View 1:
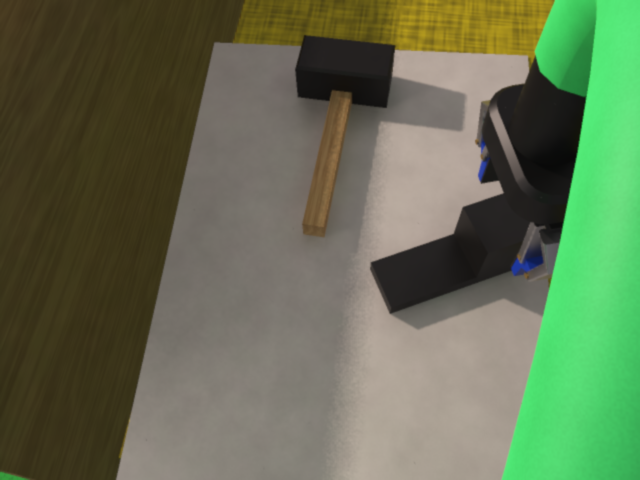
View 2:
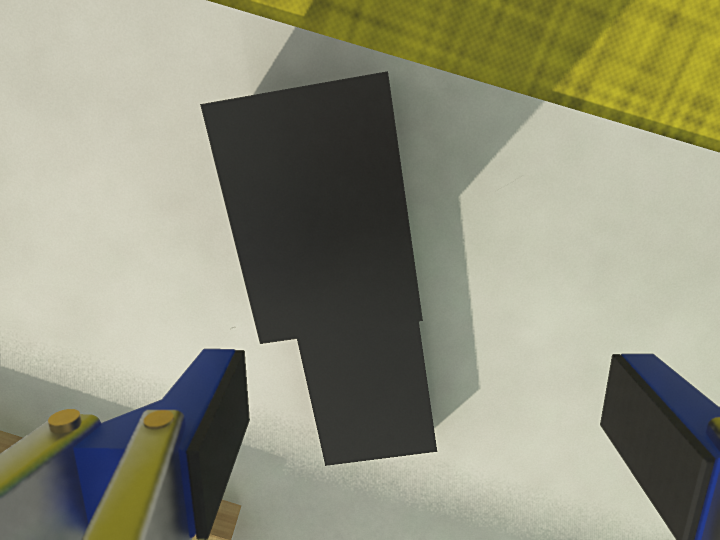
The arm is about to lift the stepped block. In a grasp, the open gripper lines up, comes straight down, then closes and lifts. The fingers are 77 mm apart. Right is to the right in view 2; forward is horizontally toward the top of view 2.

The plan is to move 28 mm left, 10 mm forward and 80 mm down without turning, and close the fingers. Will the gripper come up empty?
No

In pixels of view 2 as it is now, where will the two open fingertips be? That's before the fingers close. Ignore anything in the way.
(215, 238) and (436, 240)

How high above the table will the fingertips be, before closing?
35 mm

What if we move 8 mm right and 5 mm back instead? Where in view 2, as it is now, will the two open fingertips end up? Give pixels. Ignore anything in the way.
(287, 405) and (640, 409)
